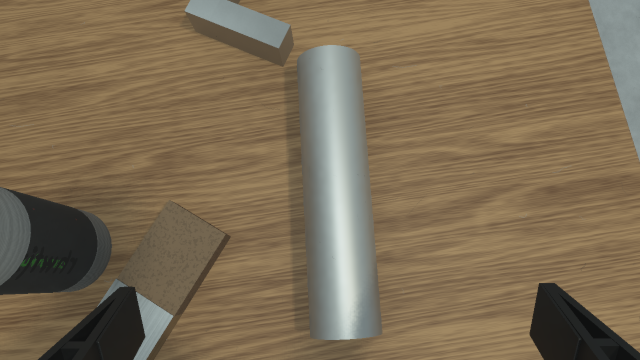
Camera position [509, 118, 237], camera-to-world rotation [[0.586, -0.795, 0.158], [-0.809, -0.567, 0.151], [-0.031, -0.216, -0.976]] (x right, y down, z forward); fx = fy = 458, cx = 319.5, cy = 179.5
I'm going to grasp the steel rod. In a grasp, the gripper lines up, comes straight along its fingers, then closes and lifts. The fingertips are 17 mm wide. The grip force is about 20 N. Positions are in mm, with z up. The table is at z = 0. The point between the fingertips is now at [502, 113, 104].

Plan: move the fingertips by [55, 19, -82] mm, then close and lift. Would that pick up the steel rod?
Yes

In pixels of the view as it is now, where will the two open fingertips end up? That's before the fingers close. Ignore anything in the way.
[255, 180] and [485, 176]

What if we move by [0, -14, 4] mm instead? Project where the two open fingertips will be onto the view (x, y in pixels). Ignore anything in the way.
[170, 345] and [585, 343]

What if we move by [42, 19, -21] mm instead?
[202, 171] and [522, 166]

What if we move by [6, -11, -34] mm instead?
[215, 311] and [530, 308]

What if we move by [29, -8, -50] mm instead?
[255, 254] and [536, 251]

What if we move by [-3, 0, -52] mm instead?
[191, 309] and [473, 306]
